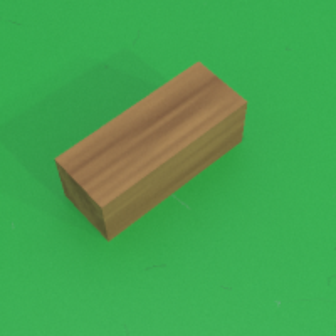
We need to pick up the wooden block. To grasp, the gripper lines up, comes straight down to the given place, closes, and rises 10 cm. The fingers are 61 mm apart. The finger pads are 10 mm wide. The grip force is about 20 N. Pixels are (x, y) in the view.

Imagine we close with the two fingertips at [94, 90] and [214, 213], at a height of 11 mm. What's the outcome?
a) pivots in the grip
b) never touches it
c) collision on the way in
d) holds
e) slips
d
